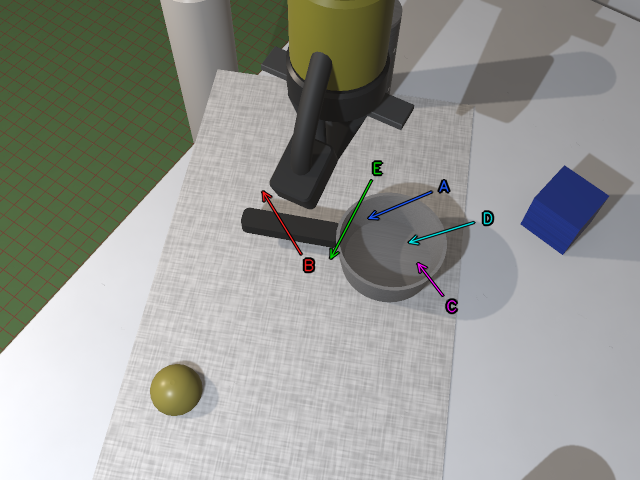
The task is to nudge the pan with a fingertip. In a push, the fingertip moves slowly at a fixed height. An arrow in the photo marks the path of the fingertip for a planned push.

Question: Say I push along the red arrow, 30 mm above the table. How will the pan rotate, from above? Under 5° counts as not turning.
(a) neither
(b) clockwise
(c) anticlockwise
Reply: b
